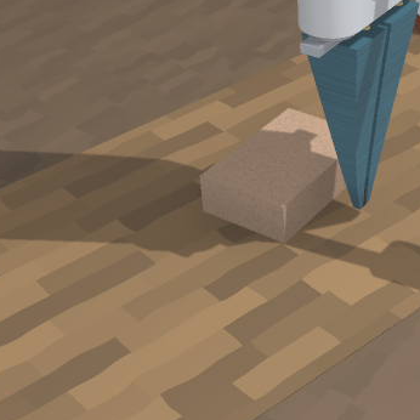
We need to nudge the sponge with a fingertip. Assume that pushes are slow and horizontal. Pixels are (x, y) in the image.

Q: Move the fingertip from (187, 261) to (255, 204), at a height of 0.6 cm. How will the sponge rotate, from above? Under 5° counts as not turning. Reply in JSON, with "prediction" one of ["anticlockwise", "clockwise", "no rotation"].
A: {"prediction": "no rotation"}
